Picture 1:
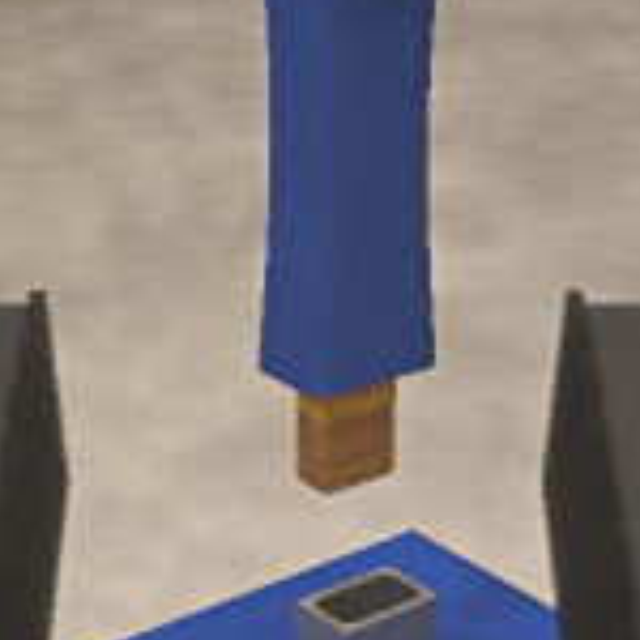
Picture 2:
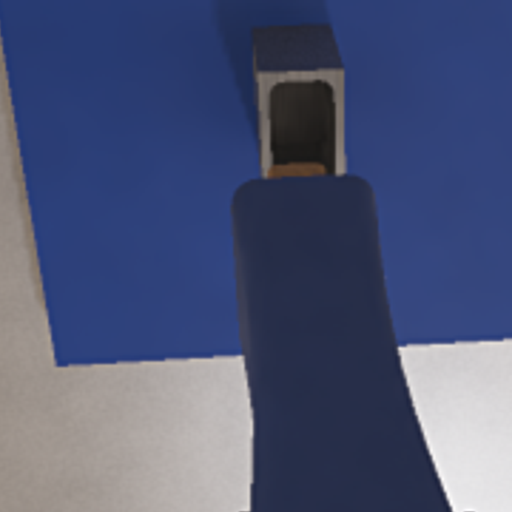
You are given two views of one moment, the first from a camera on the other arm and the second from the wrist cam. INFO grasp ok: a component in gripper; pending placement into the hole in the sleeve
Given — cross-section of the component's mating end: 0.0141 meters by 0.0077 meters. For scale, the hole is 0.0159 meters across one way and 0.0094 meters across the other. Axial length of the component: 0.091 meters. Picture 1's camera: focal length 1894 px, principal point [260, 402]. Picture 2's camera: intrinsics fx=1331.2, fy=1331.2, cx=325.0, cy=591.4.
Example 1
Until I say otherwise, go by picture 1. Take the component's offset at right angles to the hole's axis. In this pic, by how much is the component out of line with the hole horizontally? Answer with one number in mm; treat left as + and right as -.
+3.4 mm

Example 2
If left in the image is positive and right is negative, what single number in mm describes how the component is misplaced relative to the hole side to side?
+3.4 mm

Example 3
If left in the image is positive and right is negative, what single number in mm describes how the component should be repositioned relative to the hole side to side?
-3.4 mm

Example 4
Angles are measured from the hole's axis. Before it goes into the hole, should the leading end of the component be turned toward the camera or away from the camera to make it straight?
away

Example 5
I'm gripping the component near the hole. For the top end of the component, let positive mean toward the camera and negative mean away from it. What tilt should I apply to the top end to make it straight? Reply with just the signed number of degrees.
2

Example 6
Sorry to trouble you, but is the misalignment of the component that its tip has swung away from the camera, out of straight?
No
